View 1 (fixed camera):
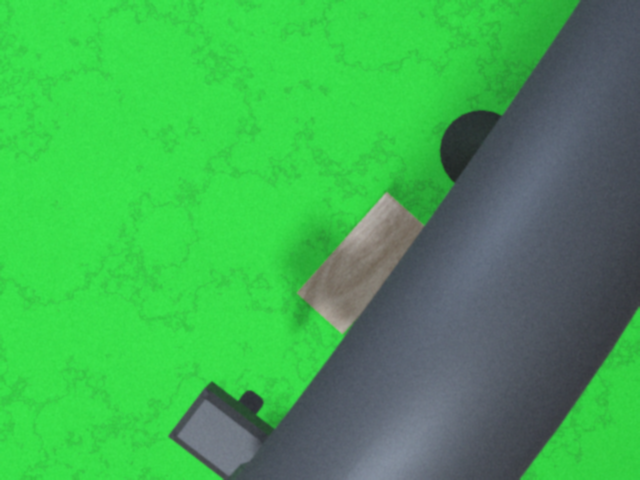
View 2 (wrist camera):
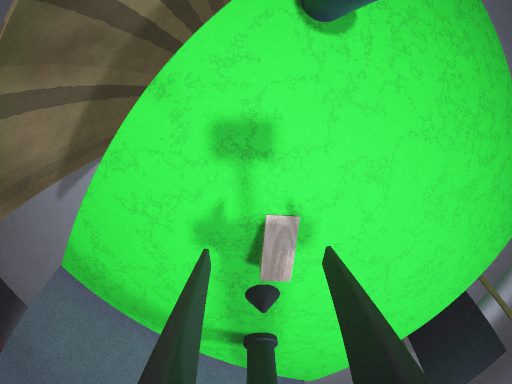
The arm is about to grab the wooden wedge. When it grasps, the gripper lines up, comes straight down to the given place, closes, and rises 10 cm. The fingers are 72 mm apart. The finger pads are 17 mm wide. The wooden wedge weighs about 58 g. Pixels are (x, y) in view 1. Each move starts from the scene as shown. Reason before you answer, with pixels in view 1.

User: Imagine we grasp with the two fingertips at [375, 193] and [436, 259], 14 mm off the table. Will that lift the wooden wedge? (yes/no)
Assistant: Way in: clear.
The fingers overlap it by 19 mm from their tips.
Width at the pads: 49 mm
Once gripped, the pads press on it head-on.
Weight: about 58 g
Center of mass: [376, 250], 33 mm horizontally from the middle of where it's gripped
The pads can hold that.
Answer: yes

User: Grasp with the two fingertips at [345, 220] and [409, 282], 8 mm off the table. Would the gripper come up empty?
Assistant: Way in: clear.
The fingers overlap it by 17 mm from their tips.
Width at the pads: 49 mm
Once gripped, the pads press on it head-on.
Weight: about 58 g
Center of mass: [376, 250], 0 mm horizontally from the middle of where it's gripped
The pads can hold that.
Answer: No.

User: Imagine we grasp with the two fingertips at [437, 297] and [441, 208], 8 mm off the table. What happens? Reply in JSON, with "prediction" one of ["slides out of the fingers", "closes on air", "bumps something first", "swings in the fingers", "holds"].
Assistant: Way in: clear.
The fingers overlap it by 25 mm from their tips.
They meet a corner or a slope.
That's too steep for friction to hold.
Answer: {"prediction": "slides out of the fingers"}

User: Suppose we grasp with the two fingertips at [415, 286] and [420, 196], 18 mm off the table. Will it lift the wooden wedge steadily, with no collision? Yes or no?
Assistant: Way in: clear.
The fingers overlap it by 15 mm from their tips.
They meet a corner or a slope.
That's too steep for friction to hold.
Answer: No

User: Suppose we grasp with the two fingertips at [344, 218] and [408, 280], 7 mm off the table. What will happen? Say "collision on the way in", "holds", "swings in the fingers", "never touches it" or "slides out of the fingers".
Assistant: Way in: clear.
The fingers overlap it by 18 mm from their tips.
Width at the pads: 50 mm
Once gripped, the pads press on it head-on.
Weight: about 58 g
Center of mass: [376, 250], 1 mm horizontally from the middle of where it's gripped
The pads can hold that.
Answer: holds
